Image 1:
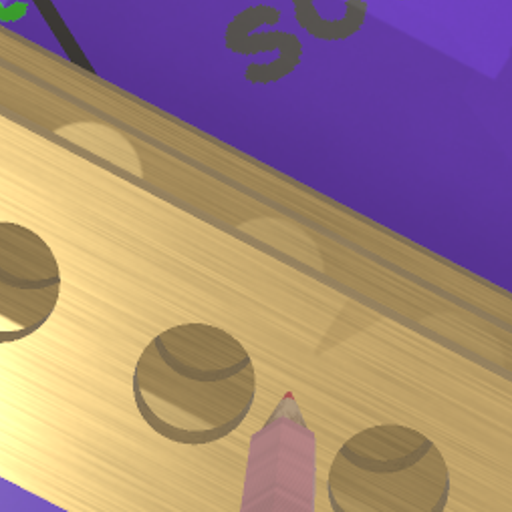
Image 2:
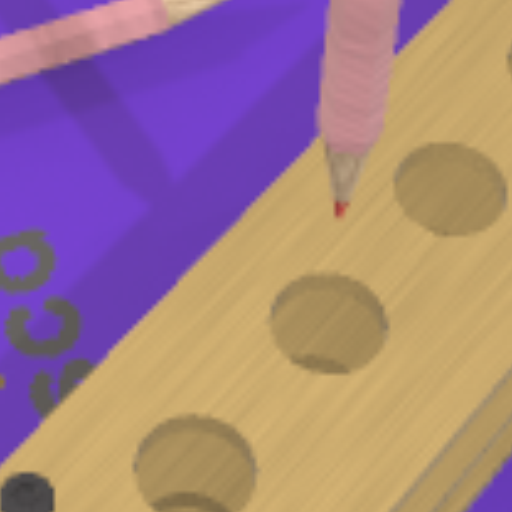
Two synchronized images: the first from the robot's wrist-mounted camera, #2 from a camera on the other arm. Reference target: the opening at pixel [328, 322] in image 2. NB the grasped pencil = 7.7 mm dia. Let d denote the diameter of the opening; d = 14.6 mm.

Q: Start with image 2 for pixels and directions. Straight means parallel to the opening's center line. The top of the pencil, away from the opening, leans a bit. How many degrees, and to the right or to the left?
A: 2° to the left

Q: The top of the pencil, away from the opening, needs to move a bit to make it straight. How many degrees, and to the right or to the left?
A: 2° to the right

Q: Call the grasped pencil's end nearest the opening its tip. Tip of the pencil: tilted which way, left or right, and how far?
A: 2° to the right

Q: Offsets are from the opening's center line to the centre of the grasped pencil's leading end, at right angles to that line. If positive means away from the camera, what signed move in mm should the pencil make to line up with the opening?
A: -11.5 mm

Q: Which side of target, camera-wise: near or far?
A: Far.
